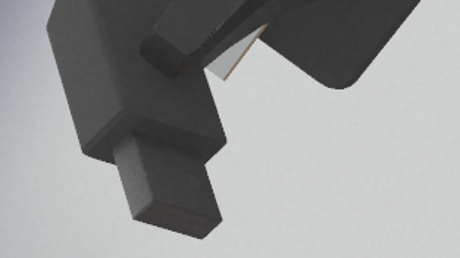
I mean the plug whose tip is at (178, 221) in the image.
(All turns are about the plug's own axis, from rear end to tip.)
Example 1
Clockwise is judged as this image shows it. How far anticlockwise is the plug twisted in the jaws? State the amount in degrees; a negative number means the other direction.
-9.8
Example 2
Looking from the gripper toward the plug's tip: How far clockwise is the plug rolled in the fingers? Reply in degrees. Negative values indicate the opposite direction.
-9.8
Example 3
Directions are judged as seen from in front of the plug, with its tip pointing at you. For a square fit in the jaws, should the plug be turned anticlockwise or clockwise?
Anticlockwise
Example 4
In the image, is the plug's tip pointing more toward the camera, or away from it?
Toward
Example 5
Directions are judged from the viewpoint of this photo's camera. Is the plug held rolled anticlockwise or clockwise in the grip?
Clockwise
